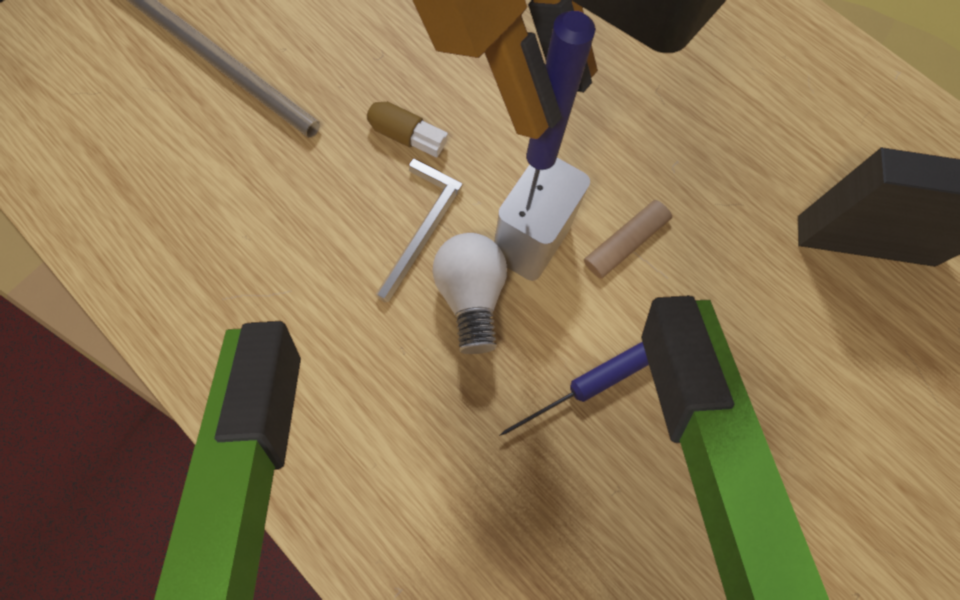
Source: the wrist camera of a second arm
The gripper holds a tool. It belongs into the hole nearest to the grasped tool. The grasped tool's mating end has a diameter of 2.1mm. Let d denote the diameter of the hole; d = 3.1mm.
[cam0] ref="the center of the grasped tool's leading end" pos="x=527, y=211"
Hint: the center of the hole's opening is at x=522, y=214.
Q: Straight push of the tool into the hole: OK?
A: No. Shift the tool 1.7 mm to the left. Then push it straight in.
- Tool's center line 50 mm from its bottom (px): x=545, y=141
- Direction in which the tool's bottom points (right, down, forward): [-0.05, 0.33, 0.94]
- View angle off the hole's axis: 28°
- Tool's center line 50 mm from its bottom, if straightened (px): x=544, y=143
